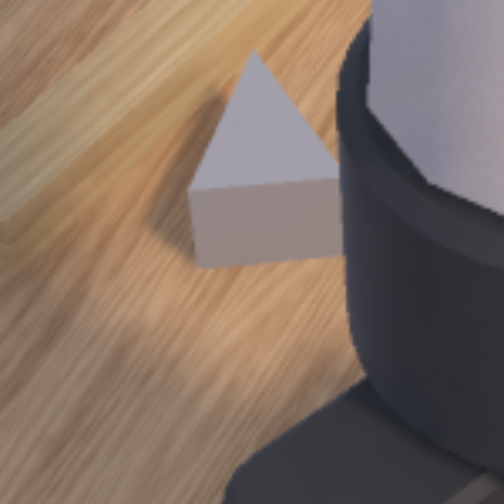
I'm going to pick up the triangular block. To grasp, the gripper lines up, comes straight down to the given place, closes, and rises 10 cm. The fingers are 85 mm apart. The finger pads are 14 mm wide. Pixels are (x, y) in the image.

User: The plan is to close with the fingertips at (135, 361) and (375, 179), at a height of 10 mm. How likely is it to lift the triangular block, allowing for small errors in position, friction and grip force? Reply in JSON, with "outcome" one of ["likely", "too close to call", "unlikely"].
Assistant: {"outcome": "too close to call"}
